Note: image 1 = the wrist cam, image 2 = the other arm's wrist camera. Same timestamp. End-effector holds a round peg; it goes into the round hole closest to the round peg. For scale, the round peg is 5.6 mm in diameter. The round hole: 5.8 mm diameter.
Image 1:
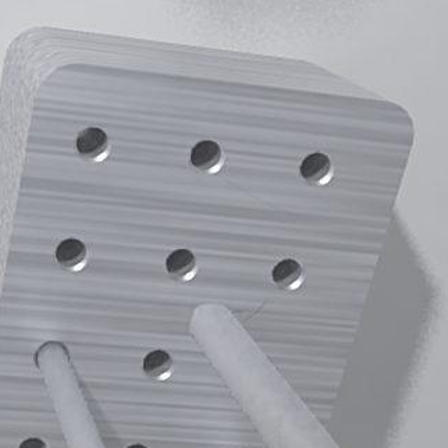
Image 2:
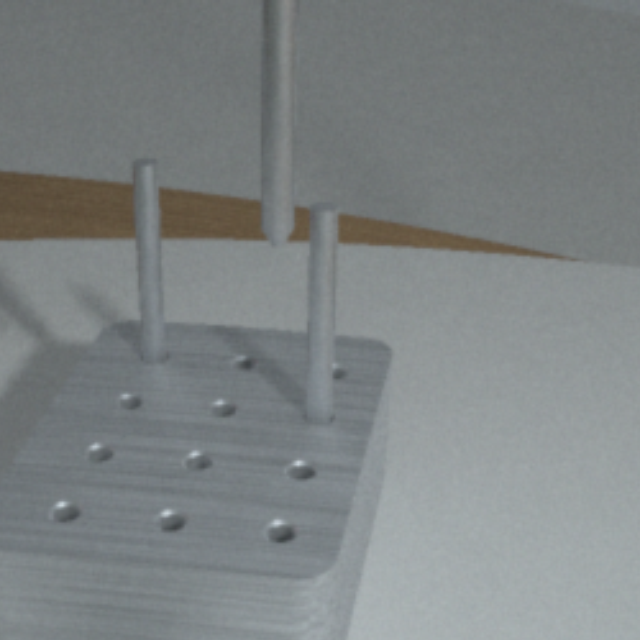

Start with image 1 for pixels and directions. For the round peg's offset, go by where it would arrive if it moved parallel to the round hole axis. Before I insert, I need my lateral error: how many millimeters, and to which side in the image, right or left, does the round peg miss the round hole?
0.8 mm, right

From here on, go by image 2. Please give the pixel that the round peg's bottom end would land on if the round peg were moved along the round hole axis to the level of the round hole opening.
(277, 516)

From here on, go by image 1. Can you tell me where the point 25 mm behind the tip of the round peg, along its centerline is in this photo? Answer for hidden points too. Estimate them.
(284, 423)

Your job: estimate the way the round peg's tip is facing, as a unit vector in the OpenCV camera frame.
[-0.12, -0.33, 0.94]

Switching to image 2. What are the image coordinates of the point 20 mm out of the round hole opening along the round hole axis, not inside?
(280, 442)

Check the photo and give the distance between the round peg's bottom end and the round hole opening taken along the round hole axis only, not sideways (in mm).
56.9 mm

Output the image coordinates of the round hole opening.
(280, 531)

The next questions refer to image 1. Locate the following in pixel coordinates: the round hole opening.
(93, 143)

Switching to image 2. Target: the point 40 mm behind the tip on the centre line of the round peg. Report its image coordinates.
(280, 15)

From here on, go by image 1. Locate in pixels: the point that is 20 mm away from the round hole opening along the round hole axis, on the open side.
(122, 180)

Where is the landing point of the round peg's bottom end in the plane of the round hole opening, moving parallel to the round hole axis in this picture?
(96, 169)

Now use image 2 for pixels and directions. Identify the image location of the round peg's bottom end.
(277, 244)

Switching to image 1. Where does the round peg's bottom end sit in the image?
(202, 312)

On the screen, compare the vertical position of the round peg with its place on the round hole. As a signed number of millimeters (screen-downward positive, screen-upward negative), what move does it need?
-4.8 mm

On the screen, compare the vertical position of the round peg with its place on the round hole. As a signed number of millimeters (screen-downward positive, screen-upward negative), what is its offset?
+4.8 mm
